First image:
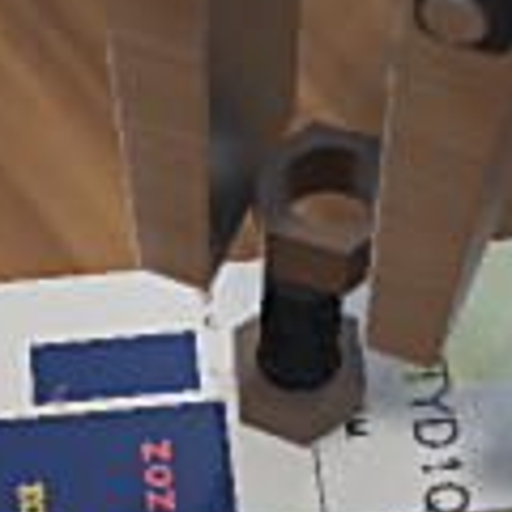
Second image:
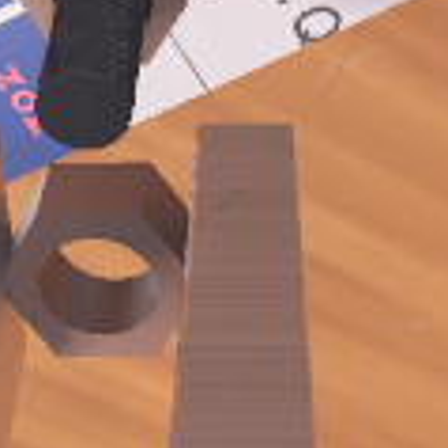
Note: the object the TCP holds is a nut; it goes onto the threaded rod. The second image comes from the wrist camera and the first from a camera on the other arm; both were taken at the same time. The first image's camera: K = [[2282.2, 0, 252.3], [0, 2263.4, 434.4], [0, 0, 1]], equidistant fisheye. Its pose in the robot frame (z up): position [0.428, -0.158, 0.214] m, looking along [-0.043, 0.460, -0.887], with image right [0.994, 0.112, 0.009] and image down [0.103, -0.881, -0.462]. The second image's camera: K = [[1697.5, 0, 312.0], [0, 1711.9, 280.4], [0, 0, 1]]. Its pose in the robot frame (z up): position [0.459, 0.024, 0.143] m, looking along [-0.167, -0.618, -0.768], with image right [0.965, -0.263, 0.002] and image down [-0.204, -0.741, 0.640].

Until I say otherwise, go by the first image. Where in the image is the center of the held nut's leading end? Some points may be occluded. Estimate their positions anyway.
(328, 231)
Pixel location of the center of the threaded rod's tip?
(303, 267)
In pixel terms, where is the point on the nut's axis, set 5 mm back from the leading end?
(330, 197)
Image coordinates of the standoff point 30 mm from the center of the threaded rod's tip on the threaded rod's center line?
(314, 79)
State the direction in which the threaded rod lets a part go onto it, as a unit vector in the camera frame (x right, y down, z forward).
[-0.01, 0.46, 0.89]
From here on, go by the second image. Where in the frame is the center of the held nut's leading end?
(110, 232)
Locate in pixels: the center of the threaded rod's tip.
(83, 112)
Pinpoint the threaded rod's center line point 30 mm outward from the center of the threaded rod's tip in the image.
(36, 371)
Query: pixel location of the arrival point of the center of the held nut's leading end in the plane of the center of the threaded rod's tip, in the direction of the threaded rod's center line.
(123, 139)
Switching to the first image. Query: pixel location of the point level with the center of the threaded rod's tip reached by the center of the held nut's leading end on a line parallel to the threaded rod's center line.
(323, 299)
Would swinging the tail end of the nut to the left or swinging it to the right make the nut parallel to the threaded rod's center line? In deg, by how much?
0.9° right
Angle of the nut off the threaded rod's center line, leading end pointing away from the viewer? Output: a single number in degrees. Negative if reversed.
-3.0
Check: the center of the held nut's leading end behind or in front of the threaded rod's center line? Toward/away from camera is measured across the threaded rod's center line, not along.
In front
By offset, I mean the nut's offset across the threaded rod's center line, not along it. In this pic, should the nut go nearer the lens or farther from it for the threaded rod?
Farther
